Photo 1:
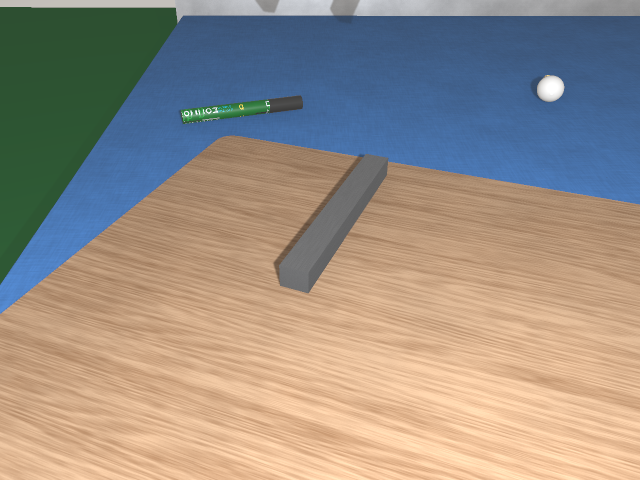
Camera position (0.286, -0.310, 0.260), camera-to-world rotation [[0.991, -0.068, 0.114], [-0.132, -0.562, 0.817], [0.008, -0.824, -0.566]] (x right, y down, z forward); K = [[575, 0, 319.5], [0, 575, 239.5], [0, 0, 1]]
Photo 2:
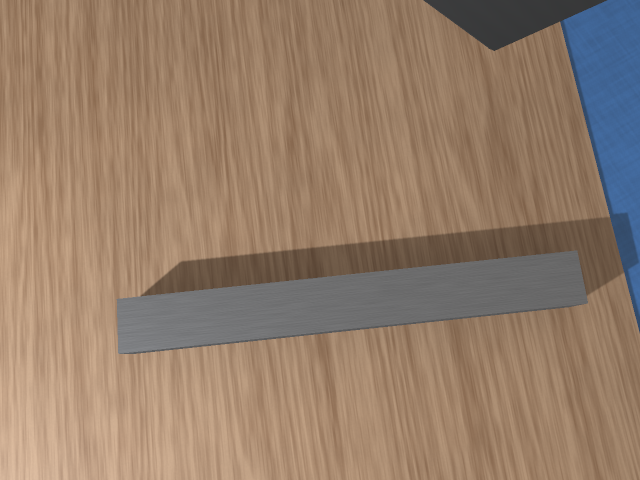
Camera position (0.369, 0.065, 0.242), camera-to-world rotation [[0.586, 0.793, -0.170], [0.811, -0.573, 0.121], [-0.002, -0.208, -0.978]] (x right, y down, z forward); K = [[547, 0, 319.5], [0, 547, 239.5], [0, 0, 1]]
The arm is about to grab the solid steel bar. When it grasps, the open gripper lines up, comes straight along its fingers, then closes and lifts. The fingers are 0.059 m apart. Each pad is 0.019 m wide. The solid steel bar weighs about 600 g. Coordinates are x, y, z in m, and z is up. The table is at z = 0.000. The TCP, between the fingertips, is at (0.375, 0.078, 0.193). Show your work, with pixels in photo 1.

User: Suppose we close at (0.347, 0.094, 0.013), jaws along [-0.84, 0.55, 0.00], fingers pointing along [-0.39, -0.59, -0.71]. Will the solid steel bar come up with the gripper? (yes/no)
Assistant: Open fingertips: (294, 198) and (358, 214)
Their height above the table: 0.013 m
Way in: clear.
The fingers overlap it by 0.017 m from their tips.
Width at the pads: 0.022 m
Once gripped, the pads press on it head-on.
Weight: about 600 g
Center of mass: (341, 213)
The pads can hold that.
Answer: yes
